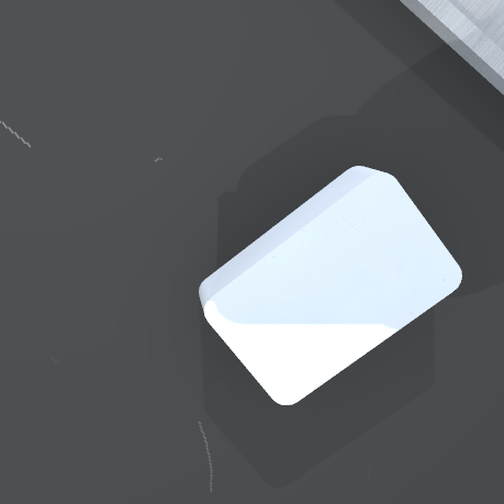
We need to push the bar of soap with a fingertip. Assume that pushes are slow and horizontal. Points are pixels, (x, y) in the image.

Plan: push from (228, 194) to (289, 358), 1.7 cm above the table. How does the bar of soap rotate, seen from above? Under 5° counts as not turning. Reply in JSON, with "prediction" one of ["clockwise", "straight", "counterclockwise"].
{"prediction": "counterclockwise"}
